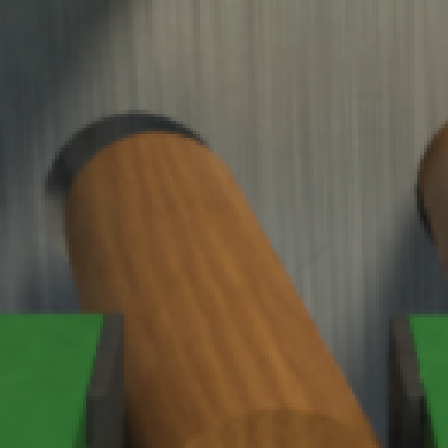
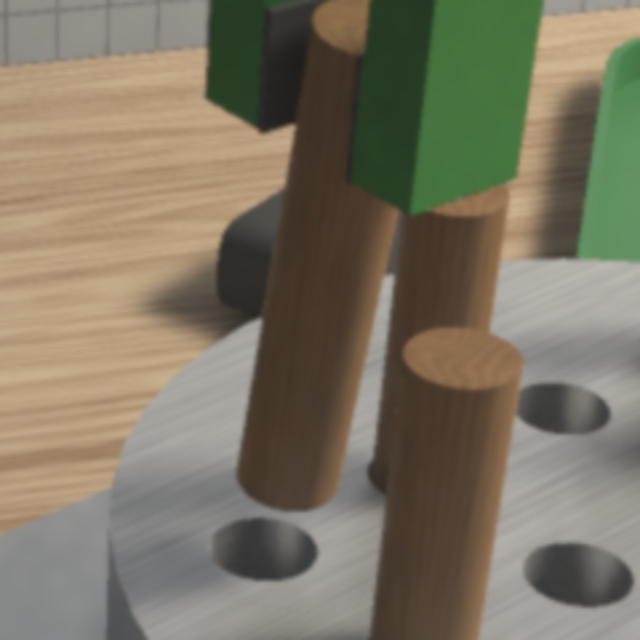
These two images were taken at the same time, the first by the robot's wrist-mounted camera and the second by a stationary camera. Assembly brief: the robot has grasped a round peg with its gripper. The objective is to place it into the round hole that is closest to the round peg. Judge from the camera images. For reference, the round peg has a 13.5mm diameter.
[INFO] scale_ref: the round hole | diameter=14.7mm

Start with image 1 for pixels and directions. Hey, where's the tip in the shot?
(155, 221)
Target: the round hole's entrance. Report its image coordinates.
(136, 203)
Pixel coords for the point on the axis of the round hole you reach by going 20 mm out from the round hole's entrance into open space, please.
(122, 266)
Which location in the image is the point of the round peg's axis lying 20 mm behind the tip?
(182, 294)
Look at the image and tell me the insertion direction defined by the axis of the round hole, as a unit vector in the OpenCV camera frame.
[-0.05, -0.21, 0.98]
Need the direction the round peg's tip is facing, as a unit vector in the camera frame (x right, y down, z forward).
[-0.18, -0.22, 0.96]
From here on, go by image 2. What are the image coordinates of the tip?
(287, 478)
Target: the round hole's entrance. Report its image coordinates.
(263, 549)
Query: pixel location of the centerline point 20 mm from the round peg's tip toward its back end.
(311, 354)
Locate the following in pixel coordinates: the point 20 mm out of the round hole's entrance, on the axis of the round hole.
(273, 421)
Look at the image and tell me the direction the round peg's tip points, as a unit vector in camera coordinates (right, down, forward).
[-0.09, 0.70, 0.71]
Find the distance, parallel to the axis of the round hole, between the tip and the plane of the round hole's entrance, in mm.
12.0 mm
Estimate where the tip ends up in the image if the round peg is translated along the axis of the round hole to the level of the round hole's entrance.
(280, 552)
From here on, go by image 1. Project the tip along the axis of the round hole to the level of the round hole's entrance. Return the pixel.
(161, 186)
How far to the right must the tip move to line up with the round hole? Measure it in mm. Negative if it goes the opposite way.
-2.0
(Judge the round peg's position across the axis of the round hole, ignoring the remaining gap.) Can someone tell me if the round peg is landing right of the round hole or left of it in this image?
It's landing right of it.
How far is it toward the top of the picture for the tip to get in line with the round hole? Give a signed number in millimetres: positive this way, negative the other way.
-1.3
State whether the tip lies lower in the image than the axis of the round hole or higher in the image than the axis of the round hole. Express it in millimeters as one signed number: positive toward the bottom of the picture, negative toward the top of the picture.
-1.3
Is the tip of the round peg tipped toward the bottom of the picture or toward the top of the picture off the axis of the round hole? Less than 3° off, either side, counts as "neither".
neither
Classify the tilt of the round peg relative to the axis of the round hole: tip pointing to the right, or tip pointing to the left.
Left
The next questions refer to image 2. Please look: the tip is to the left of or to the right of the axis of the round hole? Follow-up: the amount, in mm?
2.3 mm right
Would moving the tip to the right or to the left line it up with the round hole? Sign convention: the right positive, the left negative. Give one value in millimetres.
-2.3
